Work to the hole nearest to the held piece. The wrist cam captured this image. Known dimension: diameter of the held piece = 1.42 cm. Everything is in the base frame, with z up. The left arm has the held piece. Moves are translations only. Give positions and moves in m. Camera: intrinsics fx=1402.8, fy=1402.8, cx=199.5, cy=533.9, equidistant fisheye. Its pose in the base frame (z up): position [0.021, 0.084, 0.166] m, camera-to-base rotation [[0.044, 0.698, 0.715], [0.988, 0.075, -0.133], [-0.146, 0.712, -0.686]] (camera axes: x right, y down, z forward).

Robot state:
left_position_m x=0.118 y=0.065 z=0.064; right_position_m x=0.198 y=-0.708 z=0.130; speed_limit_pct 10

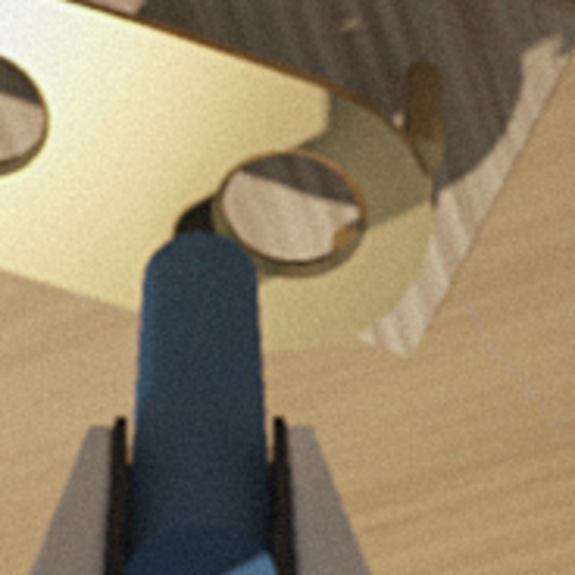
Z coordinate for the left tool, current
0.064
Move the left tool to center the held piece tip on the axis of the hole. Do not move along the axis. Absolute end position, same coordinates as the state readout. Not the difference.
x=0.111 y=0.075 z=0.064
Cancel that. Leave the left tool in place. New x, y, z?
x=0.118 y=0.065 z=0.064
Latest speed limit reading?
10%
